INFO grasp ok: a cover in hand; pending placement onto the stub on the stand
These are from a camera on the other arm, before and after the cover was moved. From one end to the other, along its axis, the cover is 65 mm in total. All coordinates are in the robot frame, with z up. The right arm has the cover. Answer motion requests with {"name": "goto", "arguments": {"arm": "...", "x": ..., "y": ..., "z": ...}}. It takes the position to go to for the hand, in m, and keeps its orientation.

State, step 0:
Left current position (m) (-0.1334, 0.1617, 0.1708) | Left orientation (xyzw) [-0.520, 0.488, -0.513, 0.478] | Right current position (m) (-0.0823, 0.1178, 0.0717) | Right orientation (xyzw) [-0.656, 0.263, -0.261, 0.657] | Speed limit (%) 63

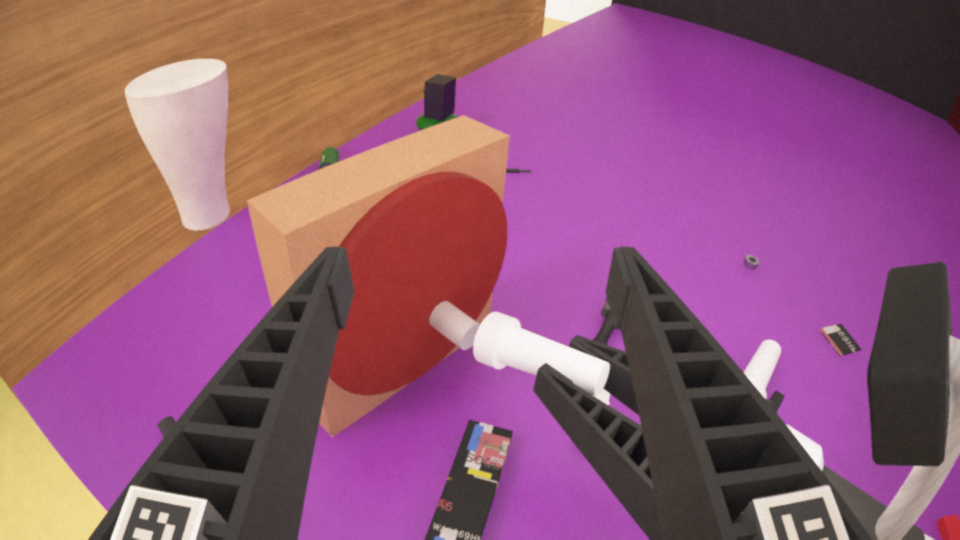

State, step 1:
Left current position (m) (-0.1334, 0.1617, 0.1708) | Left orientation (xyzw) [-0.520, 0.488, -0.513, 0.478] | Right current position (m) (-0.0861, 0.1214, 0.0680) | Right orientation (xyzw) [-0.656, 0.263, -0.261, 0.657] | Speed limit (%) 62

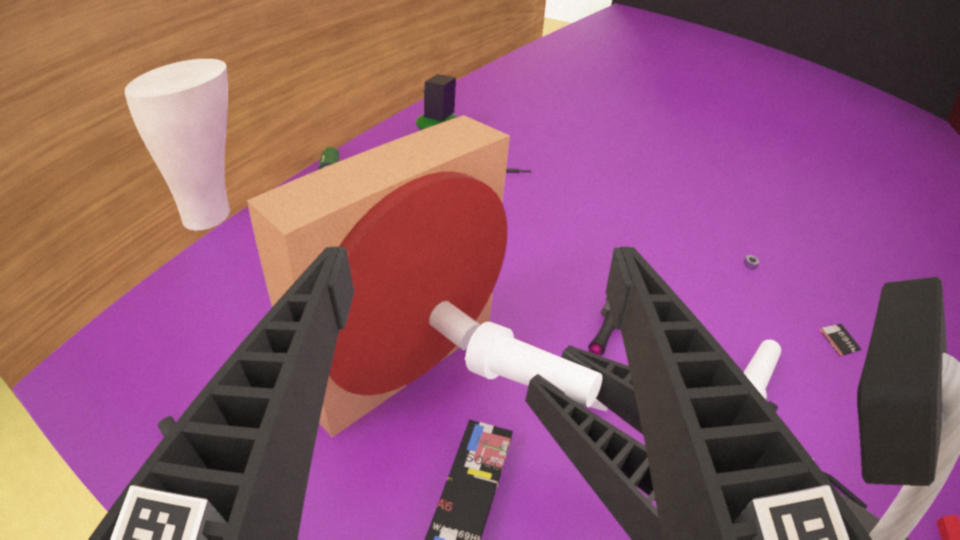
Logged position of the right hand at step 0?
(-0.0823, 0.1178, 0.0717)

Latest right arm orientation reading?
[-0.656, 0.263, -0.261, 0.657]
